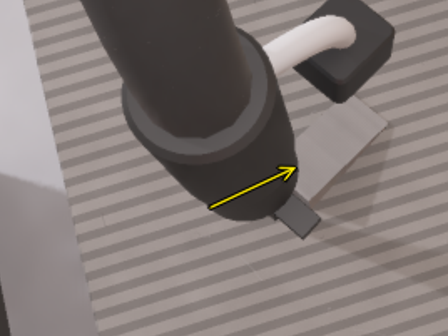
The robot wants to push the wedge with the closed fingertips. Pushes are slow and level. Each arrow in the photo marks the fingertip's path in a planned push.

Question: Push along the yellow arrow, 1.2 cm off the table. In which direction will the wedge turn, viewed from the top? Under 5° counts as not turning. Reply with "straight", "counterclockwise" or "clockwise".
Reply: straight
